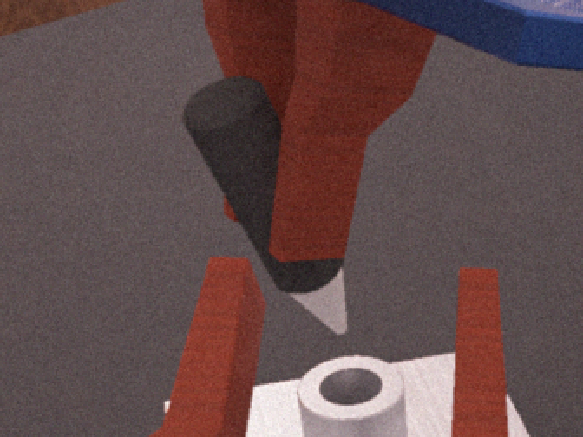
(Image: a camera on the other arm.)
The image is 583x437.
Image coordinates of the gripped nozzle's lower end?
(341, 329)
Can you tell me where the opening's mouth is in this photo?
(350, 386)
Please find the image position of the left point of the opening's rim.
(318, 389)
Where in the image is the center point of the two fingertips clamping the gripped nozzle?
(282, 234)
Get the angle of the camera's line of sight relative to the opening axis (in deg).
54°
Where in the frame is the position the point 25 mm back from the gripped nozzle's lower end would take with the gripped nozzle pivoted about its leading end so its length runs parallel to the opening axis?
(329, 213)
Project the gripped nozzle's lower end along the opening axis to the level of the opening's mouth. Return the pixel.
(347, 387)
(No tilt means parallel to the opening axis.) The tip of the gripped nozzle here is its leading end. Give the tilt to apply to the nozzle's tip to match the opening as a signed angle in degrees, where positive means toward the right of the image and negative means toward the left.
-16°
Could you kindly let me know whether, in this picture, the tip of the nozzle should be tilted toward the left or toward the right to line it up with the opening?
The tip should be tilted toward the left.
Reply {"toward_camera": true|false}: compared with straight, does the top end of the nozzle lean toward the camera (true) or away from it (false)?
{"toward_camera": true}
